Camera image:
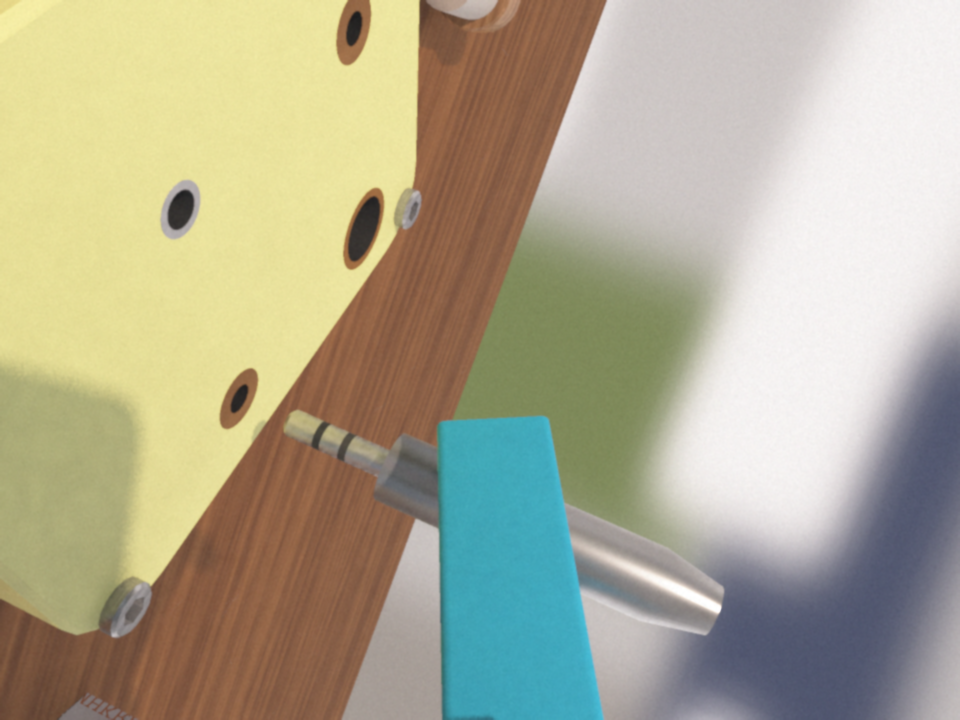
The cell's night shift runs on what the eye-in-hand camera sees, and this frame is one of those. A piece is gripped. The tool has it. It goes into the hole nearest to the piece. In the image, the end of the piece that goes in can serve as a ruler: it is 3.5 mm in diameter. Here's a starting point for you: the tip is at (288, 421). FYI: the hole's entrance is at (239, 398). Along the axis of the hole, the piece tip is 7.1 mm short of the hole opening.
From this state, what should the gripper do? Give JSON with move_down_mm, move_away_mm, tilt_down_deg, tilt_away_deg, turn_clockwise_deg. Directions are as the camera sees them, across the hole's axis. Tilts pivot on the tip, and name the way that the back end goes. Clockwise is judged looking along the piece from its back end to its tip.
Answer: {"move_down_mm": -0.1, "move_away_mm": -0.2, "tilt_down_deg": -1, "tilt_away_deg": 0, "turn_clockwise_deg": 0}
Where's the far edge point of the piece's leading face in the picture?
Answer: (292, 422)
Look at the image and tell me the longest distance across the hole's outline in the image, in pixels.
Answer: 32
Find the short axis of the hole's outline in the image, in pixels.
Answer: 13
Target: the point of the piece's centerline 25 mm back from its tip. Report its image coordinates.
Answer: (474, 504)
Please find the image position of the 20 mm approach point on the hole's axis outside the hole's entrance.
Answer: (383, 461)
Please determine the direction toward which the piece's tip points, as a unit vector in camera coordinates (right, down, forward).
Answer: [-0.91, -0.38, 0.17]
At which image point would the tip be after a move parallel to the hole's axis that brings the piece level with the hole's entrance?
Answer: (239, 399)
